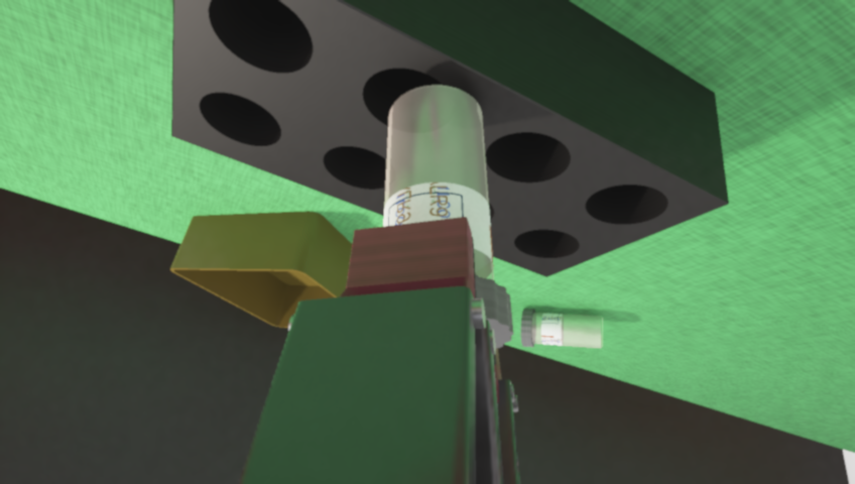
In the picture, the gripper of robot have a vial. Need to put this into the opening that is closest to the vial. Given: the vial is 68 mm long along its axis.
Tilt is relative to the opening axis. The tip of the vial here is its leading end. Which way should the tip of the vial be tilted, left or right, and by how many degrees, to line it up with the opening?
Right, 9 degrees

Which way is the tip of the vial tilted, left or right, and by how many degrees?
Left, 9 degrees

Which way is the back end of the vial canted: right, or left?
It's canted right.

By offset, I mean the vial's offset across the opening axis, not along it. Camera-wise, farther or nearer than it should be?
Nearer

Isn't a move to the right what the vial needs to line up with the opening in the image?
No

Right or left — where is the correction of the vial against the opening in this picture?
Left

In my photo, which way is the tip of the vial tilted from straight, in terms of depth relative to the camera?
Away from the camera
